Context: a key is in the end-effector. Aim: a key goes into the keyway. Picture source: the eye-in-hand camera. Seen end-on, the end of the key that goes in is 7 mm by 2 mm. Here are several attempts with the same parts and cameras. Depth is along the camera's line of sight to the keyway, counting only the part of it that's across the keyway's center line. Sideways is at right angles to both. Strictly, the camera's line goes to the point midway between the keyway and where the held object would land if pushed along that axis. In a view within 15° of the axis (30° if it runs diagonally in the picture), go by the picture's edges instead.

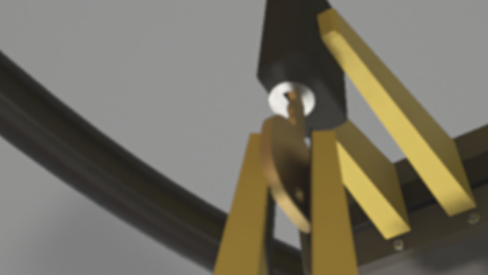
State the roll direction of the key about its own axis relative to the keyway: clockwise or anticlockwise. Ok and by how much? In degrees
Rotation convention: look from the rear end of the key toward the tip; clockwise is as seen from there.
3° clockwise

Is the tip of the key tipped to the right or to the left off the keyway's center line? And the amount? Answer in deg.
0°

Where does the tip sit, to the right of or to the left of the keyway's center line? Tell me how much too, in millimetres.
1.2 mm right
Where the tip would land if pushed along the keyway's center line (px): (296, 92)

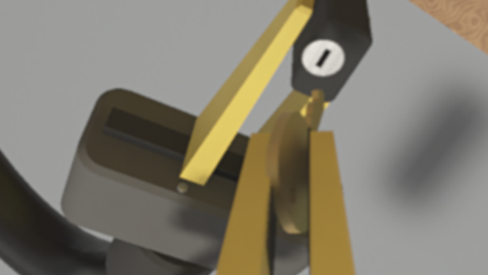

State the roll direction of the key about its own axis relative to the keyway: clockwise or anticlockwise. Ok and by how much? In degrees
43° anticlockwise

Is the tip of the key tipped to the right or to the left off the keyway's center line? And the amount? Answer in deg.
11° right

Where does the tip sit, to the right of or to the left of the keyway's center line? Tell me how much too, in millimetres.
1.1 mm left
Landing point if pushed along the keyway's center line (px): (319, 52)

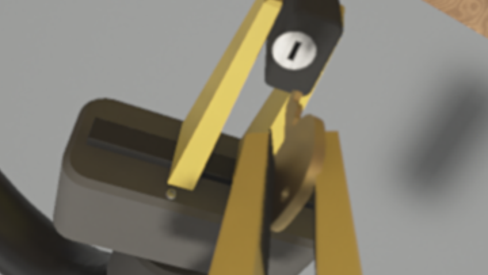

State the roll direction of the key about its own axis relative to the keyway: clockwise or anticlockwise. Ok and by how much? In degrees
6° clockwise

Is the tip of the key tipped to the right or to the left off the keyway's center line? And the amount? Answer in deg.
1° right

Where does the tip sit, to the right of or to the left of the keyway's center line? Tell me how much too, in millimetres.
0.1 mm left
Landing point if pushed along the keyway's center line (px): (294, 61)

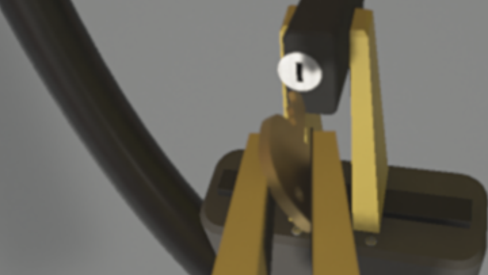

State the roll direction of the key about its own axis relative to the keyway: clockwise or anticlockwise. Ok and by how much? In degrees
27° anticlockwise

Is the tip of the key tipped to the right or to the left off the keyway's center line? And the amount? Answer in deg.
11° left

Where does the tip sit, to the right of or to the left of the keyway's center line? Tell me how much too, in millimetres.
1.5 mm right
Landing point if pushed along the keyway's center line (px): (303, 76)

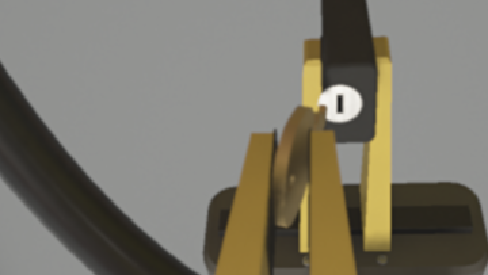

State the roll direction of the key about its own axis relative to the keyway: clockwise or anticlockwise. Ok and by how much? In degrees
4° clockwise

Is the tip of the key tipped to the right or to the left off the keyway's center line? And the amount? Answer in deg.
13° right

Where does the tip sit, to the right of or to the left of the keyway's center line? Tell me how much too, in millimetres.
4.6 mm left
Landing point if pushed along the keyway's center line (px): (323, 97)

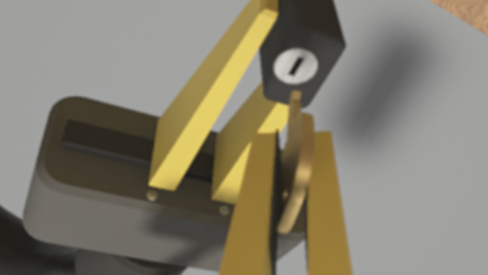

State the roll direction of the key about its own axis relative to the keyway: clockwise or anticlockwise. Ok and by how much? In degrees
10° anticlockwise

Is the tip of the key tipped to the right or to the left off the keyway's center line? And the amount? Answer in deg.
6° right

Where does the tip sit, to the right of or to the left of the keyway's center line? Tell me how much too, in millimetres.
1.6 mm left
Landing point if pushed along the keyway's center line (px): (290, 68)

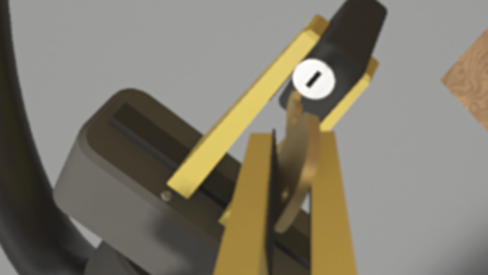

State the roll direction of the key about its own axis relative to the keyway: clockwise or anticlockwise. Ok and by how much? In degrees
11° anticlockwise

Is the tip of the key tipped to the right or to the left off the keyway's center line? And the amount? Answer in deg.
16° left

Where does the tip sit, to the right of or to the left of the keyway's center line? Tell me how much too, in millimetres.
2.8 mm left
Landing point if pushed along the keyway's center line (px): (308, 70)

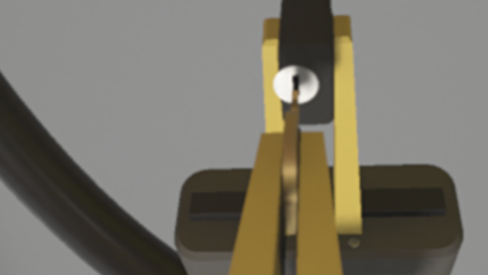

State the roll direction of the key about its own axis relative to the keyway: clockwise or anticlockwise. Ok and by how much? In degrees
0°

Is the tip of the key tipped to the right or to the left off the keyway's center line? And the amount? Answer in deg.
0°

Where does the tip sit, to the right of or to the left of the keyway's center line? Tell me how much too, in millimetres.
0.0 mm
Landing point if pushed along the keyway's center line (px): (295, 85)
